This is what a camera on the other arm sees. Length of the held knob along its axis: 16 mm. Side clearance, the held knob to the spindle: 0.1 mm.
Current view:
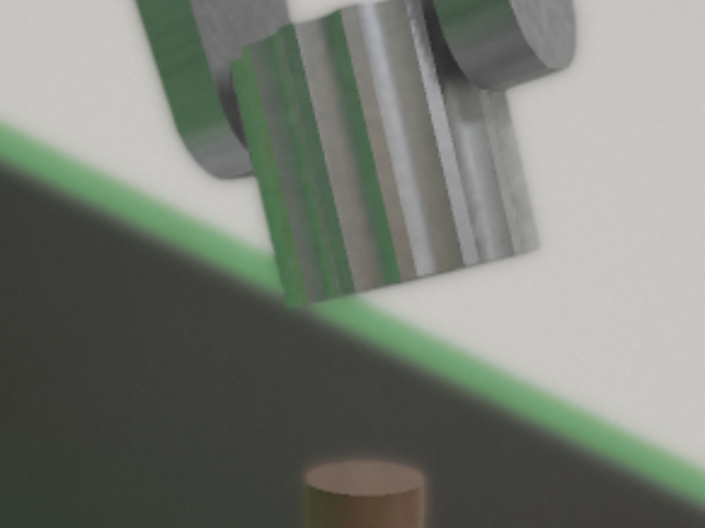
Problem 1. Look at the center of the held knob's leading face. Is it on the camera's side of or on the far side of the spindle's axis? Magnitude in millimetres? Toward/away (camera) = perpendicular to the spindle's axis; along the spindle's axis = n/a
far side, 4.7 mm

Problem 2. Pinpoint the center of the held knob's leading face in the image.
(412,280)

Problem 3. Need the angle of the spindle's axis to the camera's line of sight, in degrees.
73°

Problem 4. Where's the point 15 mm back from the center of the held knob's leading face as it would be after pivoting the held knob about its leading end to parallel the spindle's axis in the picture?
(416,33)

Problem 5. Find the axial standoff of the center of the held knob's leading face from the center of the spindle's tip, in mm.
11.5 mm

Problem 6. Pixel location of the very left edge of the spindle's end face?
(304,475)

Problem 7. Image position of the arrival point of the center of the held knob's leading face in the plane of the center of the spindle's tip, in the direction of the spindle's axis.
(409,456)

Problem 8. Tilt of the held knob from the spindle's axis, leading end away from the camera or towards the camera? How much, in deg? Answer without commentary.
towards, 8°

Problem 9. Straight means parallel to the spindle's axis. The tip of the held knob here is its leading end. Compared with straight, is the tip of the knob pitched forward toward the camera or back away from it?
The tip is pitched forward toward the camera.

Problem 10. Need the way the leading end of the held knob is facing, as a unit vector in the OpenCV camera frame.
[0.23, 0.97, 0.04]

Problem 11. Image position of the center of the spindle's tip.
(364,476)

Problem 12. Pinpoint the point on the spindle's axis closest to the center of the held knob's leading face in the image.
(366,290)

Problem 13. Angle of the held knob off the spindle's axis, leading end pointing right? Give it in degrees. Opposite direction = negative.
14
